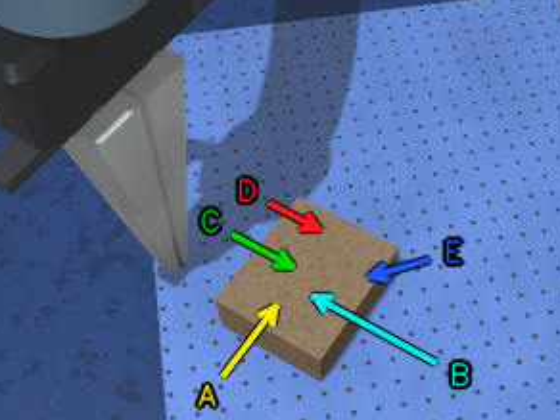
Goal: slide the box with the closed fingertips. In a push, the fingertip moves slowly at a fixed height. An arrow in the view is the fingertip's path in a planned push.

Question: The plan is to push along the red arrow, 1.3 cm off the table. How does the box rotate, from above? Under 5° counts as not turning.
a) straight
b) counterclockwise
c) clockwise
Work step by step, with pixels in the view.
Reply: The push goes from (270, 203) to (318, 228).
In the view, it goes mostly right.
The center of mass is at (309, 286).
The push's line passes above the center of mass.
Pushing right, above the center of mass, turns it clockwise.
Answer: c
